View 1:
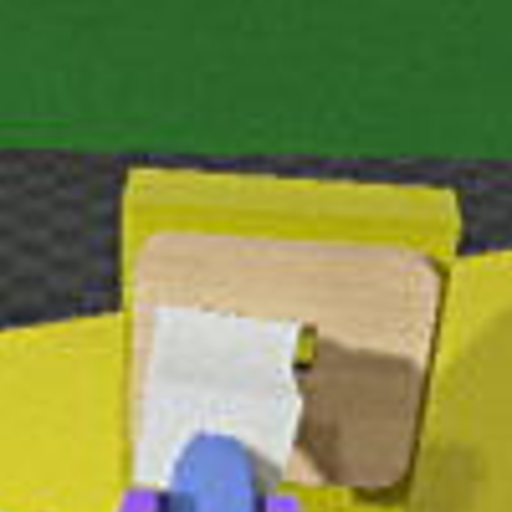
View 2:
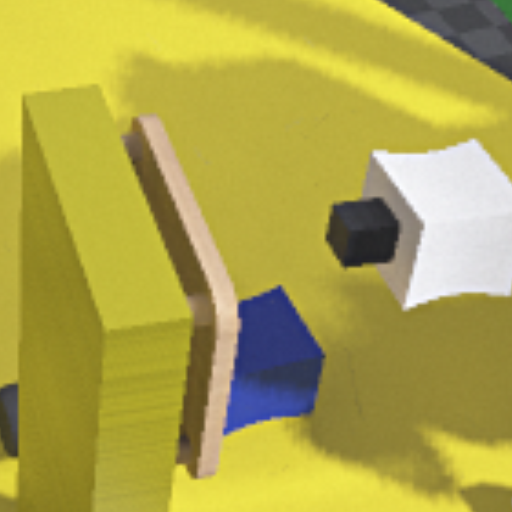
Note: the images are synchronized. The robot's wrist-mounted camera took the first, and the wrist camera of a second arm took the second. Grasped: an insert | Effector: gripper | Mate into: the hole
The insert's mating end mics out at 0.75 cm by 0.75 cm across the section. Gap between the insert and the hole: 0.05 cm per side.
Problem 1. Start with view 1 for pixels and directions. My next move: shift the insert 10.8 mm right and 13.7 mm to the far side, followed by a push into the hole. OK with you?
Not yet. Swing the insert's back end 3° to the near side, pivoting on its tip. Turn it 6° counterclockwise, as seen from its back end. Then make that move, and push it straight in.
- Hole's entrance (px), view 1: (289, 347)
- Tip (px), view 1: (222, 333)
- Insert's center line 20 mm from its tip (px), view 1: (217, 411)
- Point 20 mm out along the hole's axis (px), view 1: (287, 410)
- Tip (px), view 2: (337, 235)
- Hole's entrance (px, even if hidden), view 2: (182, 266)
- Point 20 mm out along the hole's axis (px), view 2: (294, 249)
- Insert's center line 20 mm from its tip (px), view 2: (451, 221)
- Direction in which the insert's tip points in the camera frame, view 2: [-0.98, 0.11, -0.19]
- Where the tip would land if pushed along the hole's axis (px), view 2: (208, 255)
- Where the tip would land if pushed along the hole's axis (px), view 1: (229, 269)
